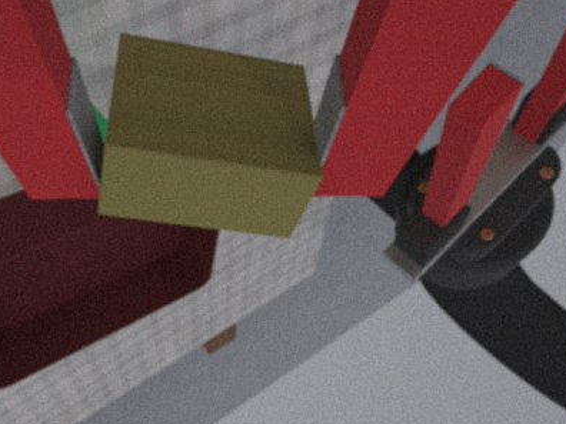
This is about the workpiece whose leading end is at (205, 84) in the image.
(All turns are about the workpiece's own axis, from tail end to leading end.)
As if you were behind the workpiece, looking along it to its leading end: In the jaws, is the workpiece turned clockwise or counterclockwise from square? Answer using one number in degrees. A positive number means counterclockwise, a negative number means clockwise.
-12
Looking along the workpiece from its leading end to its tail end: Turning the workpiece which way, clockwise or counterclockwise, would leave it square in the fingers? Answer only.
Clockwise
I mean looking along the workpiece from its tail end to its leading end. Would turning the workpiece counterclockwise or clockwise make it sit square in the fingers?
Counterclockwise
